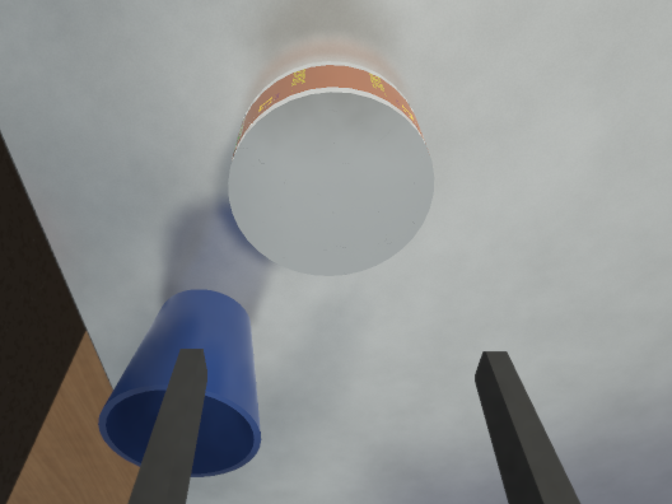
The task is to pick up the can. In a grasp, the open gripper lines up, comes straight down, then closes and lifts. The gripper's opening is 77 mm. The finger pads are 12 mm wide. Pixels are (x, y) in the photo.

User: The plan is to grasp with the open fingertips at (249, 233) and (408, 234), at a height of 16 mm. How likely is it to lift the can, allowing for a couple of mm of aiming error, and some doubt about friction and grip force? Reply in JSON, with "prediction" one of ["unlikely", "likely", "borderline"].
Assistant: {"prediction": "borderline"}
